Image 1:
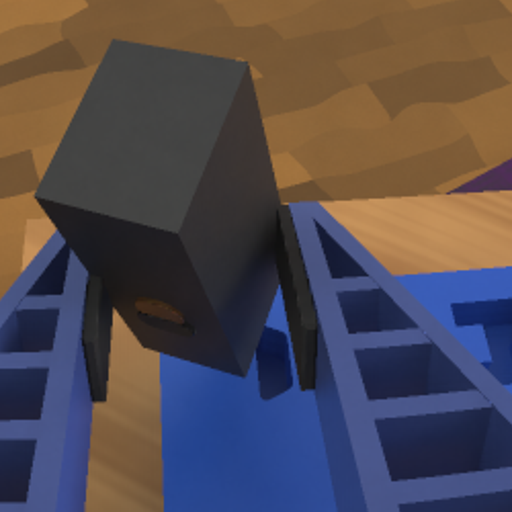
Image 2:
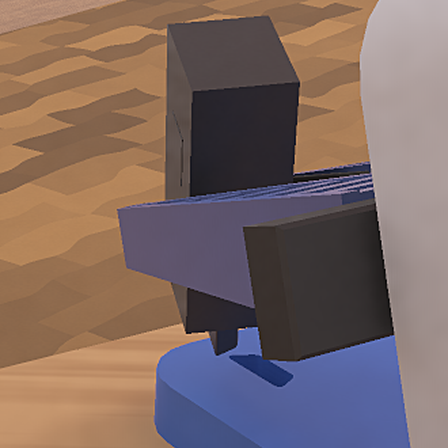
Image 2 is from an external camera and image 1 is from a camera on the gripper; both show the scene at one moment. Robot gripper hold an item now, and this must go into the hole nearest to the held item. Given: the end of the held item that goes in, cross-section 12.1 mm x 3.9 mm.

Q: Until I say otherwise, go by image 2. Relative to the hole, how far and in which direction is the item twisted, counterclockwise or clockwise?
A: It's twisted 25° clockwise.
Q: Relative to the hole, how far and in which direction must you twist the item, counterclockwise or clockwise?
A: Twist it 25° counterclockwise.
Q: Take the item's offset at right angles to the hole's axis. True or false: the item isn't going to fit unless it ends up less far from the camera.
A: False
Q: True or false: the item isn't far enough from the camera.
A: True
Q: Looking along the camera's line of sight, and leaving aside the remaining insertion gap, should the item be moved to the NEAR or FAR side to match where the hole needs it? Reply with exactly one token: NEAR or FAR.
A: FAR
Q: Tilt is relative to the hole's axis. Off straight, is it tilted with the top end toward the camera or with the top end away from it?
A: Top toward
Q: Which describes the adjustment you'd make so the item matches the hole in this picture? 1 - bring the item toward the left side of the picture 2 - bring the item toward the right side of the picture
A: 2
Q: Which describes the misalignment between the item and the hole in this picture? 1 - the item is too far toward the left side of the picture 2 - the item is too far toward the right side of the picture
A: 1
